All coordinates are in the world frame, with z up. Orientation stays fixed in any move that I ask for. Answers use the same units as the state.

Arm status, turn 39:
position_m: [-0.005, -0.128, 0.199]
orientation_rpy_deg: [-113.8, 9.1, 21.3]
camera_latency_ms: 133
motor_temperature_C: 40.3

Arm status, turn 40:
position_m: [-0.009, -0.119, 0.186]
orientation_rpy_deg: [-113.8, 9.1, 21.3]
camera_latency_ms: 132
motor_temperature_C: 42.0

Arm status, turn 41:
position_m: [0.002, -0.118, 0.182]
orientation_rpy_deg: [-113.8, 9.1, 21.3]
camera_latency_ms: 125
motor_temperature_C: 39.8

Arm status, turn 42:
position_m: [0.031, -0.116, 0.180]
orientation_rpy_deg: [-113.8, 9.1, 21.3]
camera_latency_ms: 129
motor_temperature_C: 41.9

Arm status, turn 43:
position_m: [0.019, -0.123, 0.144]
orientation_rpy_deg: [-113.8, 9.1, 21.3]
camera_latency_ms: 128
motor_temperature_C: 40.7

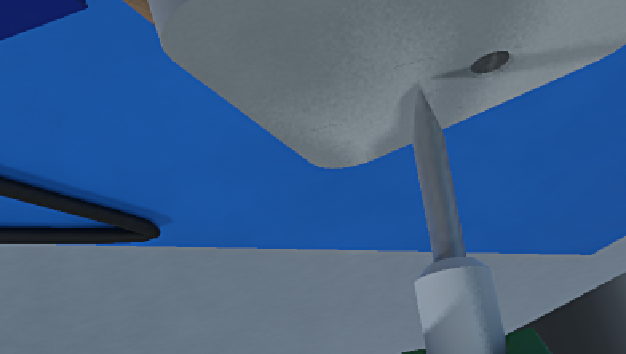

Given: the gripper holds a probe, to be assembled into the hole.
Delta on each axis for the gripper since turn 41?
[0.017, -0.005, -0.038]
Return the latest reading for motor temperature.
40.7 C
